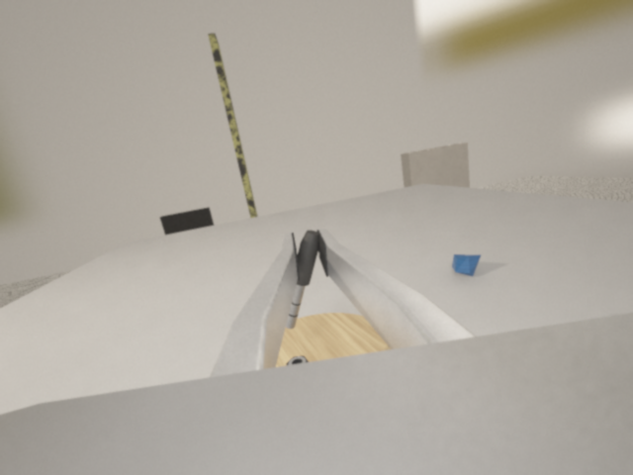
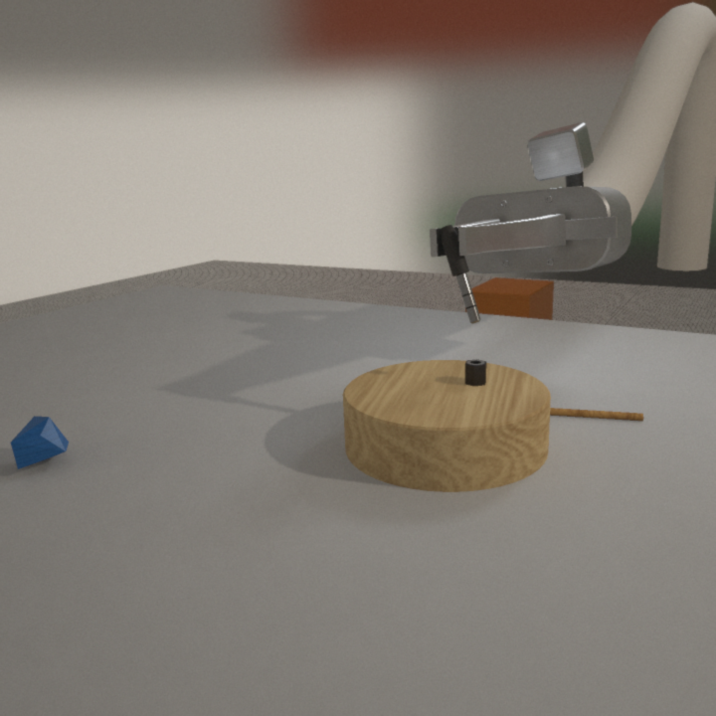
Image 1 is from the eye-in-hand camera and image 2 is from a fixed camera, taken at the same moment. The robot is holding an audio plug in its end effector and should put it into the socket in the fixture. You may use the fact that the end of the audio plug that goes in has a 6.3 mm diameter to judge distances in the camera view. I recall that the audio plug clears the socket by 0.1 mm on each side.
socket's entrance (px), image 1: (297, 362)
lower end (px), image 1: (289, 326)
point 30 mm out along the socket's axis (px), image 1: (287, 317)
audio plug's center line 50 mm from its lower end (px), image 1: (309, 248)
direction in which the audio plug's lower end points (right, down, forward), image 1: [-0.23, 0.92, 0.32]
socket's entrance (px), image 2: (475, 362)
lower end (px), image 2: (476, 322)
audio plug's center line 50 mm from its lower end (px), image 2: (450, 241)
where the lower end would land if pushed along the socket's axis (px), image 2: (475, 362)
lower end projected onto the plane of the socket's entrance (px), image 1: (297, 362)
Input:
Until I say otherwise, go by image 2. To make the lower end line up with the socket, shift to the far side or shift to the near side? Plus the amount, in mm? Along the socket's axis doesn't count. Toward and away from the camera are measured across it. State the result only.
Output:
0 mm
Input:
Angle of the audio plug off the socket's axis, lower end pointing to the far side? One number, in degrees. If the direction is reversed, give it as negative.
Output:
-17
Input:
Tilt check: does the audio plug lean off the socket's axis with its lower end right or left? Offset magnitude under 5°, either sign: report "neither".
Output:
right
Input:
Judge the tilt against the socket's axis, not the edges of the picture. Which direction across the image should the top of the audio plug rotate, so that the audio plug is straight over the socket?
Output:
Right
